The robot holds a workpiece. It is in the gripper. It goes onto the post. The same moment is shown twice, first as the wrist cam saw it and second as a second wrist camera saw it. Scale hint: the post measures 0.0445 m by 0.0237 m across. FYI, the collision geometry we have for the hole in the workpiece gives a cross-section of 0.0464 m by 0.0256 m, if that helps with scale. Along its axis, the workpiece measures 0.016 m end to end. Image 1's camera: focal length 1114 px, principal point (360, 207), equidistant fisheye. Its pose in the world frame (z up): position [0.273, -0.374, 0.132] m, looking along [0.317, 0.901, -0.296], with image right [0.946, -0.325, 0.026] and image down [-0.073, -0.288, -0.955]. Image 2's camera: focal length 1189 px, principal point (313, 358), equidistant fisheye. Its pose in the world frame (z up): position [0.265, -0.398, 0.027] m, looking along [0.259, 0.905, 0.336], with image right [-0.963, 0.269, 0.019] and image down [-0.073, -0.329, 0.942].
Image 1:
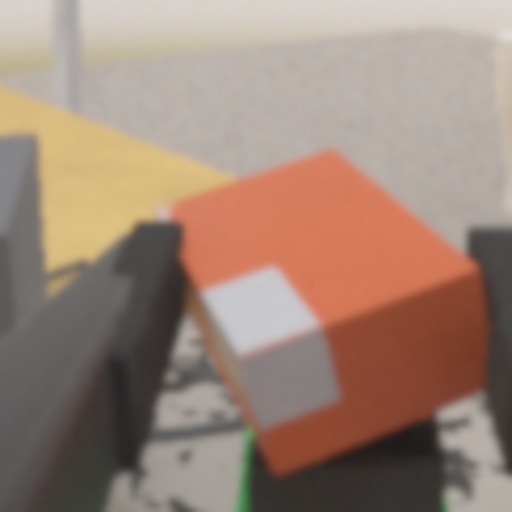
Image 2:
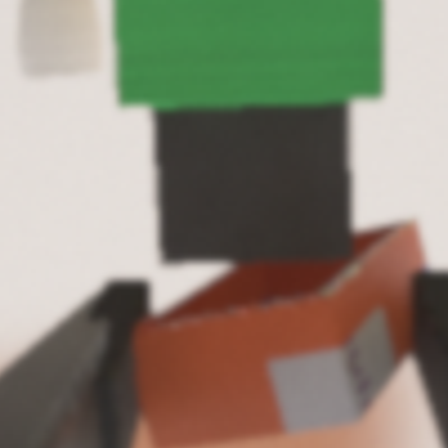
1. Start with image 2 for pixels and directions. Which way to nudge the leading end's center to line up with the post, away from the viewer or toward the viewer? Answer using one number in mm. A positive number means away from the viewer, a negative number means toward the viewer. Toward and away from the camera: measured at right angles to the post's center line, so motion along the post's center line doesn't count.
+1.4
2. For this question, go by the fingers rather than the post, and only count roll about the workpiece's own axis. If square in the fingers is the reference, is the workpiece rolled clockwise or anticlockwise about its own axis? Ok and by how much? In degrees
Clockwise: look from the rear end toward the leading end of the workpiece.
20° anticlockwise
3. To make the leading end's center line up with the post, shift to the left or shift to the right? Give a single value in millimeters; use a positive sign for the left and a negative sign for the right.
+3.3
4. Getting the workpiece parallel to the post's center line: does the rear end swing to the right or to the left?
Left
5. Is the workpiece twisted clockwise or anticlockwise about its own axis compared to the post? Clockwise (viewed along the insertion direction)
Anticlockwise
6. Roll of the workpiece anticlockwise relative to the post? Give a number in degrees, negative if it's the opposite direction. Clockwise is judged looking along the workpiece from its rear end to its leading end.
+19
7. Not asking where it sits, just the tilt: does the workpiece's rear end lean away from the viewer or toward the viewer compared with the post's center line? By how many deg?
7° toward
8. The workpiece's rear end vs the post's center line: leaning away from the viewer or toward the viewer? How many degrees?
7° toward
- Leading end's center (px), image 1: (321, 342)
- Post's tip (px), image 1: (345, 383)
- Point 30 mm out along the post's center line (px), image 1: (350, 168)
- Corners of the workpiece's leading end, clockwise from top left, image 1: (183, 305), (355, 243), (499, 387), (276, 477)
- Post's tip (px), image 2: (258, 221)
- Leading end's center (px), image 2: (283, 269)
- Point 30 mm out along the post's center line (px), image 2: (265, 421)
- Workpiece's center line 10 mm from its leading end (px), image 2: (301, 337)
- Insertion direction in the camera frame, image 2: [-0.02, -0.94, -0.34]
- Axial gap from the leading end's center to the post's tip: 6.7 mm
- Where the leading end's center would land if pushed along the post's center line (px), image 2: (281, 223)
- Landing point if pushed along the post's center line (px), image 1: (321, 387)
